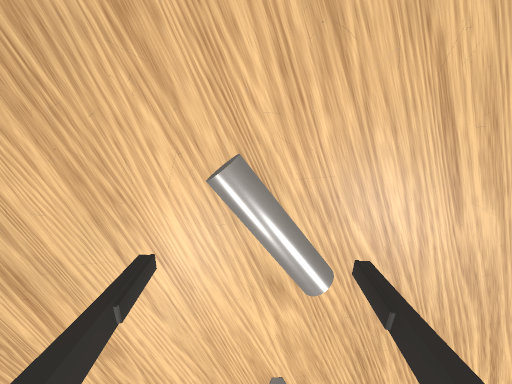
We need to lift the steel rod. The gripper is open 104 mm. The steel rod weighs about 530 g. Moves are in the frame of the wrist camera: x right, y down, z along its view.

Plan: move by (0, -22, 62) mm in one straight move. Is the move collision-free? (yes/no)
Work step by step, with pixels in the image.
Path of the gripper's tip: (255, 263) to (255, 212)
Height above the table: 55 mm to -11 mm
After 55 mm, a finger hits the table at (322, 224).
Answer: no
